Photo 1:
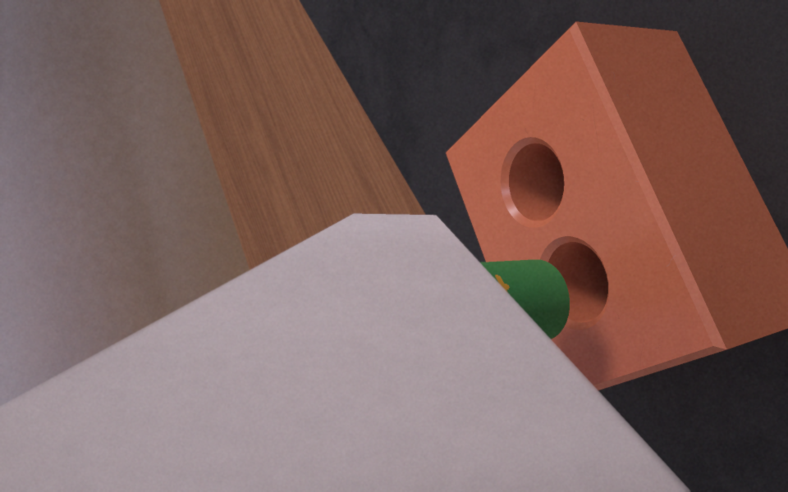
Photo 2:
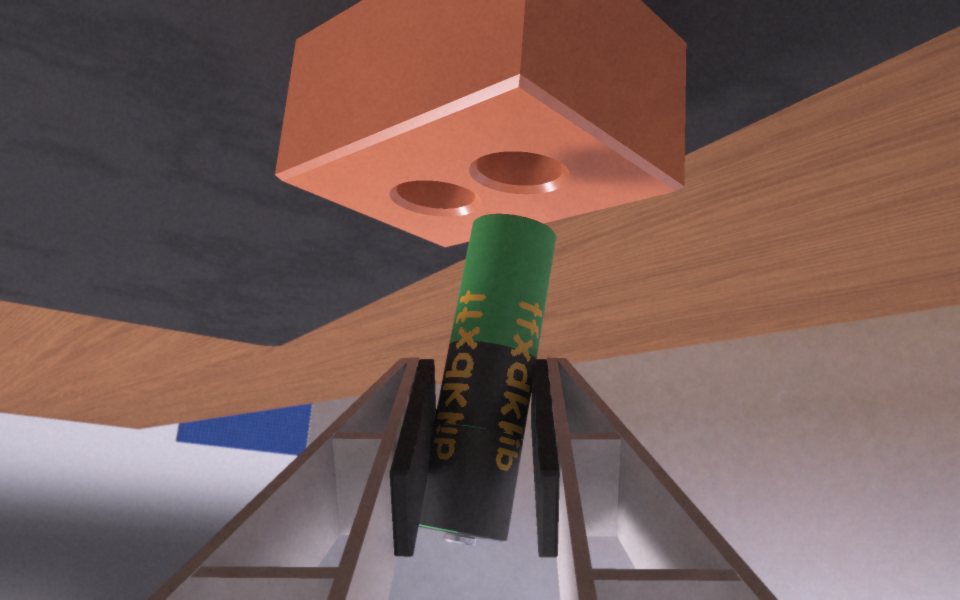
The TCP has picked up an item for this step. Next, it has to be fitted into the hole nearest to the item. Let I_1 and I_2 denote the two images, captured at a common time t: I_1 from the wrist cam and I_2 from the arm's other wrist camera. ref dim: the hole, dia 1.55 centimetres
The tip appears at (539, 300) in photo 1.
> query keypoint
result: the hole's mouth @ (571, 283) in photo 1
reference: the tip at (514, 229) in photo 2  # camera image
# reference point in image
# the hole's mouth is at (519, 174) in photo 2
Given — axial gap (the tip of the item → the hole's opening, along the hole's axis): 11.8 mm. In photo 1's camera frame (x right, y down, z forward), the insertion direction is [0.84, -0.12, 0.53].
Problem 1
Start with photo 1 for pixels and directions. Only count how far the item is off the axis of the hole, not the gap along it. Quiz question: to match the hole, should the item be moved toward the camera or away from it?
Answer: Away from it
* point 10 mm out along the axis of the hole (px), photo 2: (515, 227)
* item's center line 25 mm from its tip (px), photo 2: (488, 374)
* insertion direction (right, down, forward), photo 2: [0.07, -0.96, 0.26]

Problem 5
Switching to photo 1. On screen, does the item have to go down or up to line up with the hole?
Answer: Up

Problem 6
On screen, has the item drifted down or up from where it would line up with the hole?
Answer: Down
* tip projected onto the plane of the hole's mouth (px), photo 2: (519, 165)
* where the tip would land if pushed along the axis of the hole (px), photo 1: (586, 289)

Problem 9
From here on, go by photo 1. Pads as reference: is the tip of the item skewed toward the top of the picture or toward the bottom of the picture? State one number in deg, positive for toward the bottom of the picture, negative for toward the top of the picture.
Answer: 10

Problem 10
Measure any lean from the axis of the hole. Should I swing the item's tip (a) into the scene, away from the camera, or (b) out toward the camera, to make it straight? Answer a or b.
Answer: b

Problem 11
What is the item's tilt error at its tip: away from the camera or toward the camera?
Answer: The tip is off by 3° away from the camera.

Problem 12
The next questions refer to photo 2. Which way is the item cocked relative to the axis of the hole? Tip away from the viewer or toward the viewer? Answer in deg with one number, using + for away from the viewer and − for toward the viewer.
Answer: 1

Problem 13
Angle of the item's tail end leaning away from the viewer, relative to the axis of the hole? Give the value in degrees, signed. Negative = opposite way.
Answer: -1
